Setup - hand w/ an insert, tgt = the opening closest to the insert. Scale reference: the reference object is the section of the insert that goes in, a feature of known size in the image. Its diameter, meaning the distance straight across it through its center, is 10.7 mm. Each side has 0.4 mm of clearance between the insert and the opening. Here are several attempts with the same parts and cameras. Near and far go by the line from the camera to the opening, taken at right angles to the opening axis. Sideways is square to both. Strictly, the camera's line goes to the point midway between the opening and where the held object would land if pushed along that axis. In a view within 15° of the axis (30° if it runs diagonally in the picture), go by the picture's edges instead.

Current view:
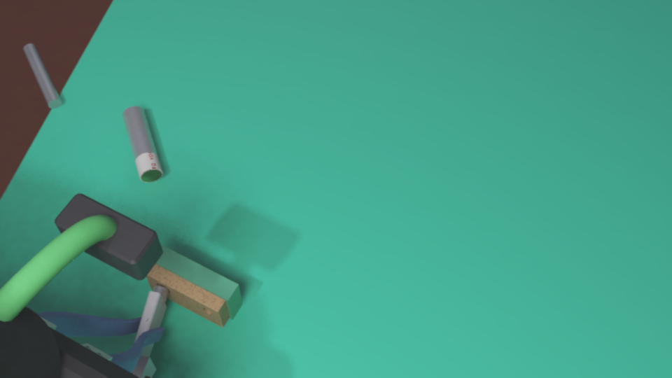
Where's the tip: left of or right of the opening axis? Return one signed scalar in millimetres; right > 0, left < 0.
-0.9

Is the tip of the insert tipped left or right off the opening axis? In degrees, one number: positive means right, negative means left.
-17

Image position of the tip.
(161, 288)

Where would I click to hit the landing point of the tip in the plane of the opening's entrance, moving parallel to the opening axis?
(162, 286)

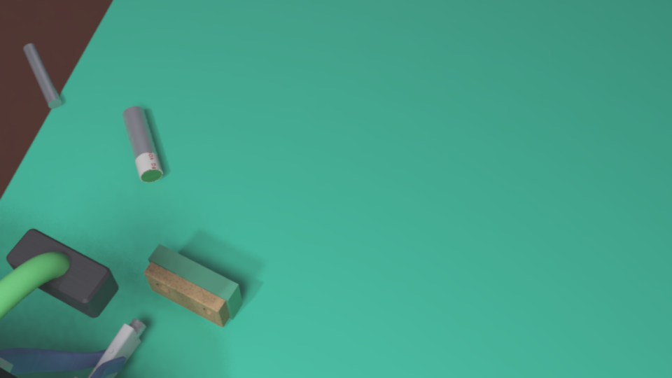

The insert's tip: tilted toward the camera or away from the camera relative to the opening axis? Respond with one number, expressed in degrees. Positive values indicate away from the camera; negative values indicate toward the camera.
0

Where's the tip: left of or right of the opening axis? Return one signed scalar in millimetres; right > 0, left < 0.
0.3

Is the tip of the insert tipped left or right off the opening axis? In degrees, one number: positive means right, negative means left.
0

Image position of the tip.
(139, 322)

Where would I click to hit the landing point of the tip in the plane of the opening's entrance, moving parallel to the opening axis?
(163, 288)

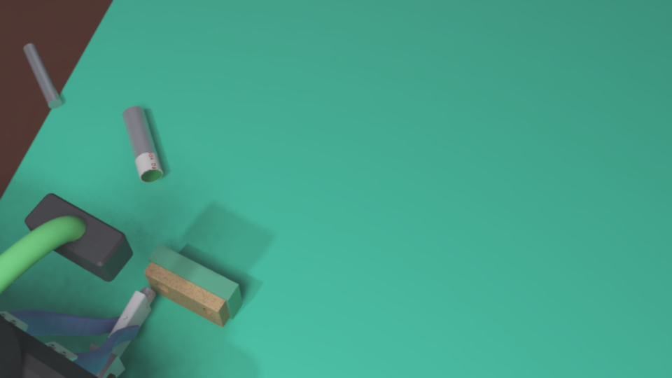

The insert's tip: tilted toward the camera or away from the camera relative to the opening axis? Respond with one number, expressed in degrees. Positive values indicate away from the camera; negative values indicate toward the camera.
3

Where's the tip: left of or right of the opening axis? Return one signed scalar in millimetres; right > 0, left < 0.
-6.9

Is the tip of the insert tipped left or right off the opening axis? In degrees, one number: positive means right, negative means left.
-3

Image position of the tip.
(149, 290)

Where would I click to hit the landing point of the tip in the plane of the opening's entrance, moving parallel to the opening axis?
(154, 283)

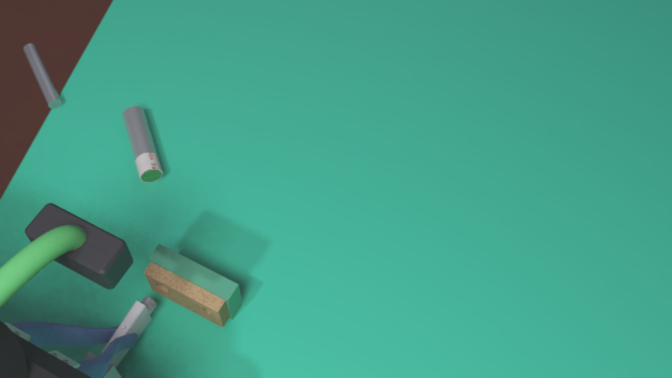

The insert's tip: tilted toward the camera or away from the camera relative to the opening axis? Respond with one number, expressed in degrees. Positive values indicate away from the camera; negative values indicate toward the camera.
0

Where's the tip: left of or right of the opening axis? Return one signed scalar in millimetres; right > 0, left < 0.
-2.2

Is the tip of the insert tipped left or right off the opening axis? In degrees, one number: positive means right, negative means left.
0

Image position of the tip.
(150, 300)

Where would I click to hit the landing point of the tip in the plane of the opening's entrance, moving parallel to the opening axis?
(159, 288)

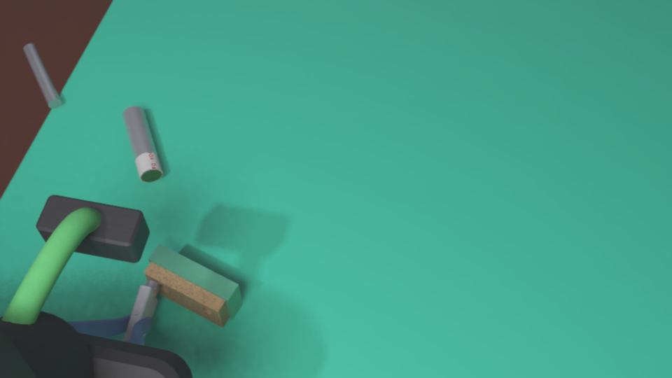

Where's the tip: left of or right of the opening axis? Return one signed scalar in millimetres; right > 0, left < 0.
-8.1

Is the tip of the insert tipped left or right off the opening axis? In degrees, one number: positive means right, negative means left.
-16

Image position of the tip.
(152, 283)

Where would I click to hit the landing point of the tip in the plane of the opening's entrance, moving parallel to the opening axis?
(154, 281)

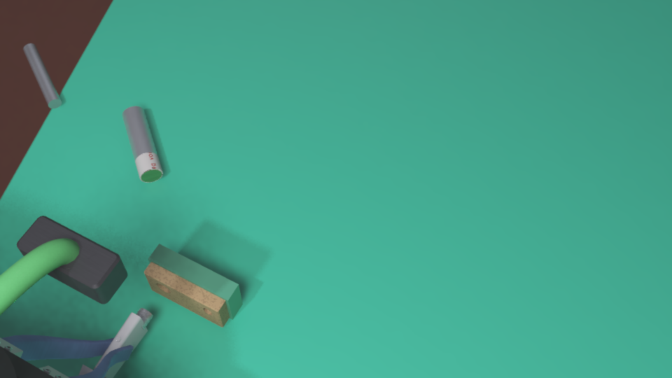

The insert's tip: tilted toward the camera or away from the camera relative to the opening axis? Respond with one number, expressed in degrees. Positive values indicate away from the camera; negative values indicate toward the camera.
0

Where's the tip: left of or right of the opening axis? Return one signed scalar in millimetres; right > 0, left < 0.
0.0

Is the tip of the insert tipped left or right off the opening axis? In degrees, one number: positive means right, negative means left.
0

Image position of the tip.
(146, 312)

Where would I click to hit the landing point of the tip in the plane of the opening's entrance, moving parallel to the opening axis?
(163, 288)

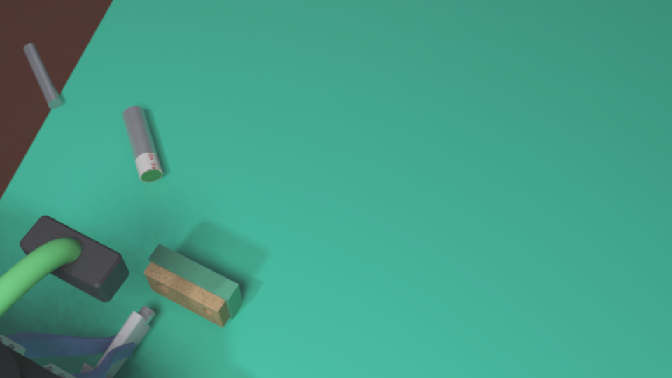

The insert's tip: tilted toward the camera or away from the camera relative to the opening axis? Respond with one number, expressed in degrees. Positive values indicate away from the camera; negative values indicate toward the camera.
-5

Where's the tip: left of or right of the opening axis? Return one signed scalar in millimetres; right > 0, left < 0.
0.5

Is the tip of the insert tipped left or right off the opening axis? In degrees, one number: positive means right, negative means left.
1

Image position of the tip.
(149, 309)

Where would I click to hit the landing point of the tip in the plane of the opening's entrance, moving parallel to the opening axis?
(163, 289)

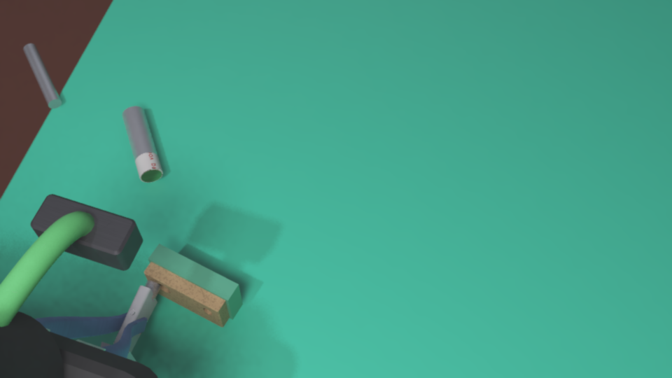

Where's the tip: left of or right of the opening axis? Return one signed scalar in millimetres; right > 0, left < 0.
-7.2

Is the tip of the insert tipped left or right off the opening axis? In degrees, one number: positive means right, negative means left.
-9

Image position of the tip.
(153, 283)

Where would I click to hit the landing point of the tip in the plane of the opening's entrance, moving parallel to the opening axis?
(154, 282)
